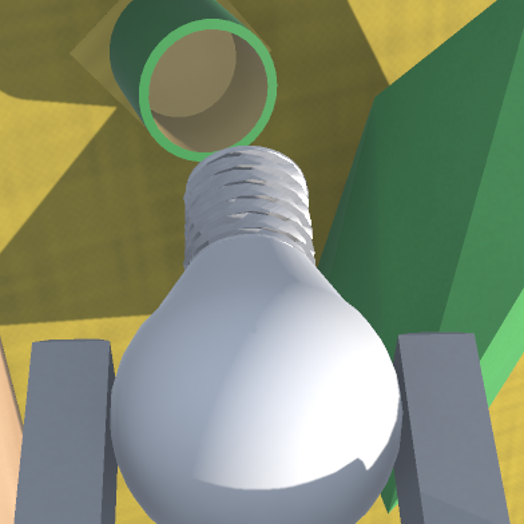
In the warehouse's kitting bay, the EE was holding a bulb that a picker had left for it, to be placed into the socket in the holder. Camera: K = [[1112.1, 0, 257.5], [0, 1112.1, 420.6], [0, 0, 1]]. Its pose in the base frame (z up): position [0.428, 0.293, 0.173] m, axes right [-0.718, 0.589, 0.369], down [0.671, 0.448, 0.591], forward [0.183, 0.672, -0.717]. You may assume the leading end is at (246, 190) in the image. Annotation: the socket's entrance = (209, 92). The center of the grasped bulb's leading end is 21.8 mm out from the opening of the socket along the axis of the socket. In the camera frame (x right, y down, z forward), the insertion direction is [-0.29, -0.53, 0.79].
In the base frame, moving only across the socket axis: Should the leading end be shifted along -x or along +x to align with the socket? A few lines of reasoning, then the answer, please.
Move right ≈ 0.8 mm, along [-0.75, 0.65, 0.08]
Move toward the bottom of the picture ≈ -6.6 mm, along [0.66, 0.75, 0.09]
x: 0.8 × -0.75 + -6.6 × 0.66 = -5.0 mm
=> -x
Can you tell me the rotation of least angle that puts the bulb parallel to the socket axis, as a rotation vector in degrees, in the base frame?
[7, -25, -3]
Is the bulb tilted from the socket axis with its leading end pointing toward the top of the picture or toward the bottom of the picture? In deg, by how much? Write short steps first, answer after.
Leading end at (246, 190)
30 mm back along its center line: (253, 366)
If it were straight, that would be at (321, 287)
The difference has a component of 82.8 px toward the bottom of the picture
At about 7.54 px/mm, that's 82.8 / 7.54 = 11.0 mm
Its tail end leans asin(11.0 / 30) = 22° that way, so its leading end points toward the top of the picture
=> up, 22 deg
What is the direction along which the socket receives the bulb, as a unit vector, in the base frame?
[0.00, 0.12, -0.99]
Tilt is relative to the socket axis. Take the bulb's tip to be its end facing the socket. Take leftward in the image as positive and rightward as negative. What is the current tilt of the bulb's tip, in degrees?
-14°
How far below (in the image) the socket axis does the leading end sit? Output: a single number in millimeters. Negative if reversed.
6.6
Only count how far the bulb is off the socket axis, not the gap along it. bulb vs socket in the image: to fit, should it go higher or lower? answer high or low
high
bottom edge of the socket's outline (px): (210, 152)
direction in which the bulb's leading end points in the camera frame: [-0.04, -0.82, 0.57]
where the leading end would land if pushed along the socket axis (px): (204, 136)
